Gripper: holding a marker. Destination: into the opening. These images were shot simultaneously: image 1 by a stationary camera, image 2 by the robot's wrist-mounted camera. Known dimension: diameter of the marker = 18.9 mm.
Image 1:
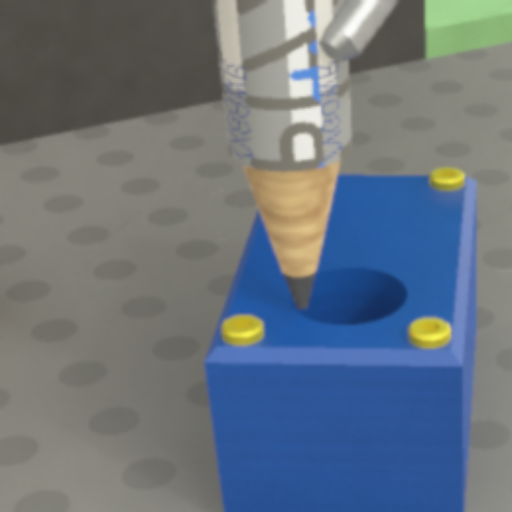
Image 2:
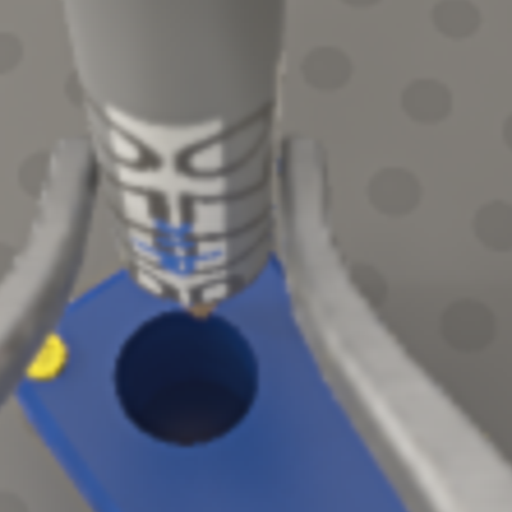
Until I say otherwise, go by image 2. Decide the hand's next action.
Move the marker 3 mm left and 9 mm towards the camera. Then push it straight in.
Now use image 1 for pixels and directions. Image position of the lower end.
x=302, y=306
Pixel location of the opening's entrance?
x=348, y=295
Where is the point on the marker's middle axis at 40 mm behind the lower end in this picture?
x=284, y=68
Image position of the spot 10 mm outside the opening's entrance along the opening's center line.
x=345, y=241
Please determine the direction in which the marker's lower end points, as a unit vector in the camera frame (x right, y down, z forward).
[-0.01, 0.81, 0.58]
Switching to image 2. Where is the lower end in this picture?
x=202, y=311
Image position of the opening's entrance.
x=186, y=376
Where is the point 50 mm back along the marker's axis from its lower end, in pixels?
x=187, y=144
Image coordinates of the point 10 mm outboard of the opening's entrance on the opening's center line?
x=183, y=352
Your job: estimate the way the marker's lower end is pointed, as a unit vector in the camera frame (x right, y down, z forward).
[0.00, 0.59, 0.81]
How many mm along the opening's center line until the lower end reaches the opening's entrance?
1 mm
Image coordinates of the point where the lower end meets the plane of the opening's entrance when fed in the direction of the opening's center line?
x=202, y=314
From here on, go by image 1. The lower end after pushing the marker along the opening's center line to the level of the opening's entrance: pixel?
x=302, y=312
